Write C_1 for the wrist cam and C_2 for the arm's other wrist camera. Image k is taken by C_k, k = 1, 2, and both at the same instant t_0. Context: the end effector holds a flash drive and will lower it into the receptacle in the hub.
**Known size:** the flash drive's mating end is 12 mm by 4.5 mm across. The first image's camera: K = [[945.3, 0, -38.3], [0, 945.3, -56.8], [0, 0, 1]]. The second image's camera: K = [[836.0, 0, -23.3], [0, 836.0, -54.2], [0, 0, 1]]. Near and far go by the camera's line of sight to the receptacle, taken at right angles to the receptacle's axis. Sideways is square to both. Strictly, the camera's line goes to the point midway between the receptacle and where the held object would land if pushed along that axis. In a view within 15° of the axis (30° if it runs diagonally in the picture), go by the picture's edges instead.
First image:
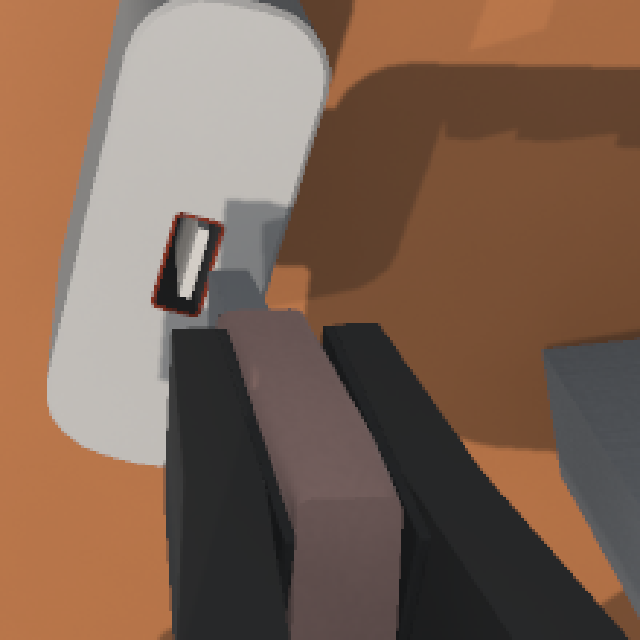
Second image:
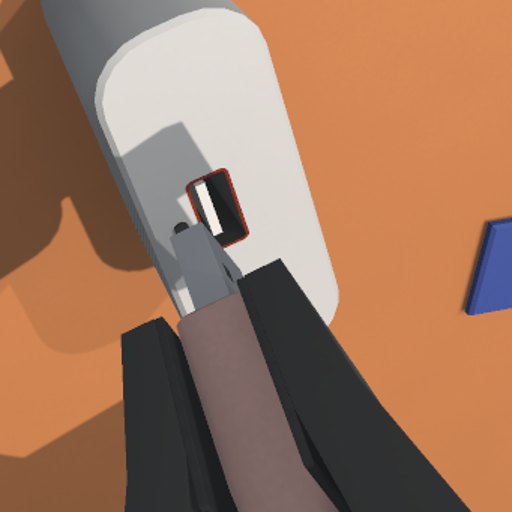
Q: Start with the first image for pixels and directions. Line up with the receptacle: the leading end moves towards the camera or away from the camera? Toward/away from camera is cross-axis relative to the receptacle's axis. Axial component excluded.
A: towards

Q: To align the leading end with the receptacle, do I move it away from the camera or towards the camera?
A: towards

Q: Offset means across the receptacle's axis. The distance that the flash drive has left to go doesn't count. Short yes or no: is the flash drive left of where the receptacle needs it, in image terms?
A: No

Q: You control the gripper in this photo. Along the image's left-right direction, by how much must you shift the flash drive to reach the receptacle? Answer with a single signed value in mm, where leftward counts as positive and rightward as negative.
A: +3.8 mm

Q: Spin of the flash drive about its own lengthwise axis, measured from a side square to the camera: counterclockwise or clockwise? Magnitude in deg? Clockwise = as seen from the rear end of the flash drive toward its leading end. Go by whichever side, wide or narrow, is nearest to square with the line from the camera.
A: 21 deg clockwise

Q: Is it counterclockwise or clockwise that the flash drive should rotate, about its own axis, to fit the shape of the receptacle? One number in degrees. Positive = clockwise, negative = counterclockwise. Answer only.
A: +13

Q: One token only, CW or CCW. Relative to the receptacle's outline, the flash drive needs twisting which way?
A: CW

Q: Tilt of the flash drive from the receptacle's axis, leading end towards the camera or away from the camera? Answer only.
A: away

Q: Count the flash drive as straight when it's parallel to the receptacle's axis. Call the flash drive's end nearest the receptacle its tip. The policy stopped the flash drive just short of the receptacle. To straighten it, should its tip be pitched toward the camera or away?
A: Its tip should be pitched toward the camera.

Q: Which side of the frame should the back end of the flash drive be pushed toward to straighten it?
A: Left

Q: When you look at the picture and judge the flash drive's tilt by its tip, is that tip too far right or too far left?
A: The tip is too far left.
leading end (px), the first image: (227, 316)
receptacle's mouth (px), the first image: (187, 265)
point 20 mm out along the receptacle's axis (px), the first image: (200, 384)
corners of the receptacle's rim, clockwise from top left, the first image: (178, 215), (222, 225), (196, 315), (153, 304)
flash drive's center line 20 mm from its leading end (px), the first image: (282, 444)
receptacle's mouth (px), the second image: (217, 211)
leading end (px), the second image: (205, 253)
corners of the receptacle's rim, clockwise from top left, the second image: (187, 185), (223, 169), (246, 235), (212, 250)
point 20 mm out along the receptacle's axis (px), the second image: (295, 331)
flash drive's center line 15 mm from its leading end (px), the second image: (249, 364)
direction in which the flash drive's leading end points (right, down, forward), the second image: [-0.09, -0.51, 0.86]
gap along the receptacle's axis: 6.3 mm
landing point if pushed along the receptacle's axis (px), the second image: (185, 219)
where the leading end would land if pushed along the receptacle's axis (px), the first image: (222, 282)

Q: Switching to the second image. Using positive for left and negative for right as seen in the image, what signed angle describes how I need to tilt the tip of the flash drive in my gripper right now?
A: 8°
